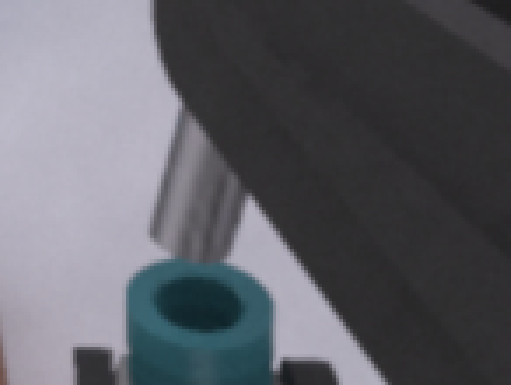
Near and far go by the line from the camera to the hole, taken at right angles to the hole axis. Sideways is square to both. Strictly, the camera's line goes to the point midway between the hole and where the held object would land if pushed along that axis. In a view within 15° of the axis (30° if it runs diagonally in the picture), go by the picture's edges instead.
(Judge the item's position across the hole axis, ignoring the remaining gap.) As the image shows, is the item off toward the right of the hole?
No

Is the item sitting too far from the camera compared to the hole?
Yes

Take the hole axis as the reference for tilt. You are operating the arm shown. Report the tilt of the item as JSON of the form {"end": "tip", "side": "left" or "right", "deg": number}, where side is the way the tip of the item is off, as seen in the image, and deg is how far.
{"end": "tip", "side": "left", "deg": 12}

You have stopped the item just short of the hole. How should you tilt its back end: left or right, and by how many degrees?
Left, 12°

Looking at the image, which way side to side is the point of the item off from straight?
Left
